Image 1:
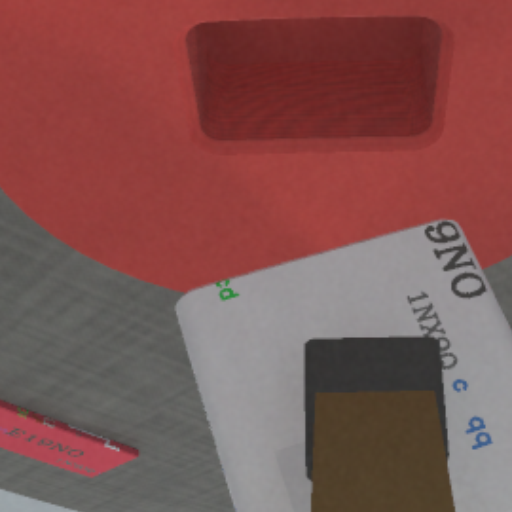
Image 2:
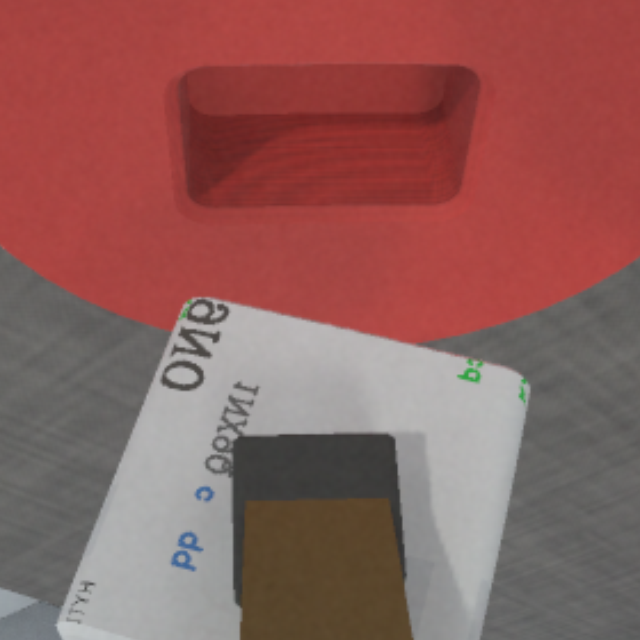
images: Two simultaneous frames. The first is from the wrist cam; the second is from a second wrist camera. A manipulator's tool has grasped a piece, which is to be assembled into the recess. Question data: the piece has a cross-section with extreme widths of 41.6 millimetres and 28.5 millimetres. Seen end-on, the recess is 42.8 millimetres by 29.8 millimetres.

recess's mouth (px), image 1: (315, 89)
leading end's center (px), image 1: (319, 302)
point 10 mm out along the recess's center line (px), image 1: (316, 131)
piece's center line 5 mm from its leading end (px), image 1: (330, 330)
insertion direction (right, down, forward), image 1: [0.00, -0.88, 0.48]
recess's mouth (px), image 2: (328, 148)
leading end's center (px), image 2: (350, 393)
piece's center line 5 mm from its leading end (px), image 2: (340, 426)
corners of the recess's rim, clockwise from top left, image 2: (175, 77), (485, 75), (459, 213), (188, 217)
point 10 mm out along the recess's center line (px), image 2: (333, 198)
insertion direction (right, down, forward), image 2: [0.00, -0.88, 0.48]
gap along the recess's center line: 43 mm
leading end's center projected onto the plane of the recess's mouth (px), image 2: (329, 142)
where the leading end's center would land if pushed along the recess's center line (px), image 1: (315, 94)

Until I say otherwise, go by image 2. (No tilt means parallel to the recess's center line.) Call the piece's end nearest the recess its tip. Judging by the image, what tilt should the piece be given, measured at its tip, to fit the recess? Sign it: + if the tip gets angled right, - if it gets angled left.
-17.2°
